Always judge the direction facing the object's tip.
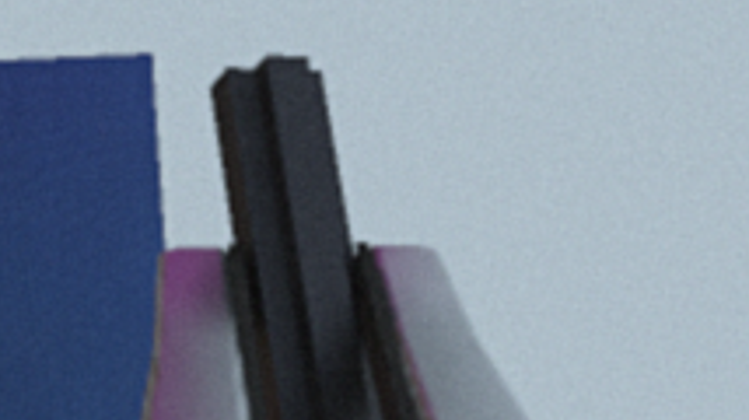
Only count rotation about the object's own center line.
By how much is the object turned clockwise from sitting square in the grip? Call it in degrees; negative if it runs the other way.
-19

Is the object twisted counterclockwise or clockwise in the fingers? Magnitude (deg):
Counterclockwise, 19°
